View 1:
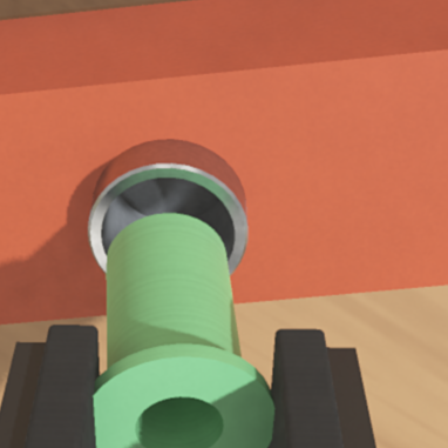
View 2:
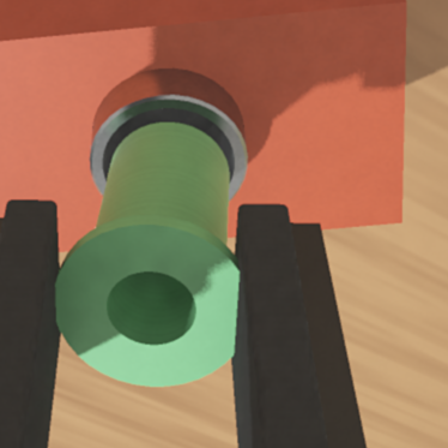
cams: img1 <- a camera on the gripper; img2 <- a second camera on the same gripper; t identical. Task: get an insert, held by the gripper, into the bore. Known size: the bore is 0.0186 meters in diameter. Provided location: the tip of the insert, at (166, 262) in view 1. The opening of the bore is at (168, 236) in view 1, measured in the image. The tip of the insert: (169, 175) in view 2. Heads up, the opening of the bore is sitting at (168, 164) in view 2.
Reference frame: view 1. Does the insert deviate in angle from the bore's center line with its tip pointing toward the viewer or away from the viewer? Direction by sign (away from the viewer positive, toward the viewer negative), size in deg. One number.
-5
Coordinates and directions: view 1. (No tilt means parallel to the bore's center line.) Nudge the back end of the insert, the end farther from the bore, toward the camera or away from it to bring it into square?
Toward the camera
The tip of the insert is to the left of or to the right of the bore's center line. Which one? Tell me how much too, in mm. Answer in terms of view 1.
0.0 mm
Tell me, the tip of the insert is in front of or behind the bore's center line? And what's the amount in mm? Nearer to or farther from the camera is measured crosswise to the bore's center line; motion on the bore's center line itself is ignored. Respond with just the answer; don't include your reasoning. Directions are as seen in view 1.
1.3 mm behind
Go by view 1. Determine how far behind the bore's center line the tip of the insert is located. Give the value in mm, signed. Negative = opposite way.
+1.3
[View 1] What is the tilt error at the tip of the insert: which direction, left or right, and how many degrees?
Left, 5°
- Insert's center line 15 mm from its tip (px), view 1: (172, 337)
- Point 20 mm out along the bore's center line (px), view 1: (163, 323)
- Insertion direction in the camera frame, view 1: [0.00, -0.54, 0.84]
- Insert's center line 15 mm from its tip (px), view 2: (161, 236)
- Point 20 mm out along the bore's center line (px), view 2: (169, 256)
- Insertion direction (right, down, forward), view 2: [0.00, -0.54, 0.84]
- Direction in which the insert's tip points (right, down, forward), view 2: [0.07, -0.46, 0.89]
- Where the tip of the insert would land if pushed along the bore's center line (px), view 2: (169, 157)
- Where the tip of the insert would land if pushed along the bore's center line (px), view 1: (167, 244)
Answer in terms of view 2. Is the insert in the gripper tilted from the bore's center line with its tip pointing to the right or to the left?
Right
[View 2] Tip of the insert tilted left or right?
Right
